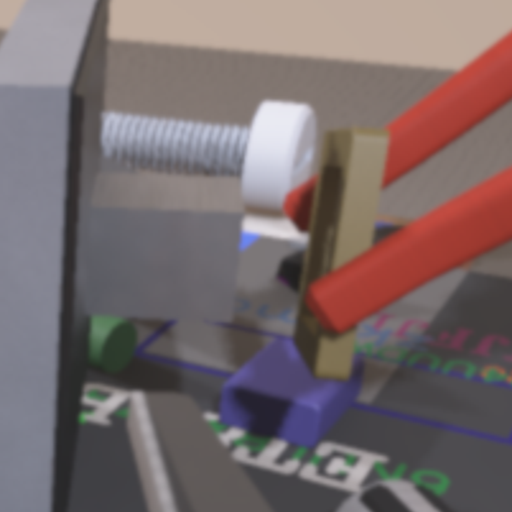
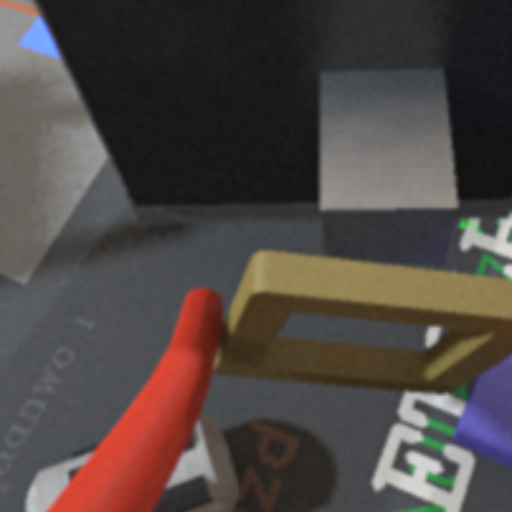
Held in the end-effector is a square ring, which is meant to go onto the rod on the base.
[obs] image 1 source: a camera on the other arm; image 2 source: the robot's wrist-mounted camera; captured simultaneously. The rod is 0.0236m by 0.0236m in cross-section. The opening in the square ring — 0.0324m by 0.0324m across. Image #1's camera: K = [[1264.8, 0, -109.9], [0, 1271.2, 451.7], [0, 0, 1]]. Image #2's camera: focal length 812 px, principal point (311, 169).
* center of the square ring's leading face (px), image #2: (367, 316)
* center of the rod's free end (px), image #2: (386, 239)
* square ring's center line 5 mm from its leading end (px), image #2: (367, 344)

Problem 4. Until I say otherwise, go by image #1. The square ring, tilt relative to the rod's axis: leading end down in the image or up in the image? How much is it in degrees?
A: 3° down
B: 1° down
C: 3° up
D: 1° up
C

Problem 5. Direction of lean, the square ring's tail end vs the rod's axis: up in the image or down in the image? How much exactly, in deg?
down, 3°
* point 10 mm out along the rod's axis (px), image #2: (389, 289)
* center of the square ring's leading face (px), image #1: (319, 247)

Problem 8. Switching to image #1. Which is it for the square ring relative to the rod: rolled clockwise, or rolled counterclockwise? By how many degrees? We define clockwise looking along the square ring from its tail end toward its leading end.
clockwise, 15°
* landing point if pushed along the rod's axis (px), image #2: (364, 232)

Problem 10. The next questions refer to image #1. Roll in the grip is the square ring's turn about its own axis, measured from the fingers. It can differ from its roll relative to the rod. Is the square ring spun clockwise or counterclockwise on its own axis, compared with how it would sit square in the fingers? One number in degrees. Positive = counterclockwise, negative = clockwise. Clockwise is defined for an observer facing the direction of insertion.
-14
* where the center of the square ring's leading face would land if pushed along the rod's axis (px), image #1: (238, 243)
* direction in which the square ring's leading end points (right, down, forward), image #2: [0.03, -0.87, 0.49]
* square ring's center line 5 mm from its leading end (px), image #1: (344, 249)
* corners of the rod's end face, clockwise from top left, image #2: (321, 209), (457, 207), (444, 264), (325, 266)

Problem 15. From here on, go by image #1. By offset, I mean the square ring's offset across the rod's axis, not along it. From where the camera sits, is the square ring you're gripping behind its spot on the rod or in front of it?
In front

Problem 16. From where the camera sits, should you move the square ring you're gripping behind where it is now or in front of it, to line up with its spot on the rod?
Behind
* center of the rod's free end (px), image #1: (235, 248)

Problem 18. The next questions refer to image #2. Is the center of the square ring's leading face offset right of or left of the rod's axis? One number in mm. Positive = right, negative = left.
-4.1

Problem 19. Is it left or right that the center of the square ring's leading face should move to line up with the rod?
right

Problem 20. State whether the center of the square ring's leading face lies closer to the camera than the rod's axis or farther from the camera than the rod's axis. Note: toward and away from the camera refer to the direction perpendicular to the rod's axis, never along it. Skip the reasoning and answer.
closer

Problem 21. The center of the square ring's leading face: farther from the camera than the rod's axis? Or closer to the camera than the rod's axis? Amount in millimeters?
closer, 2.9 mm
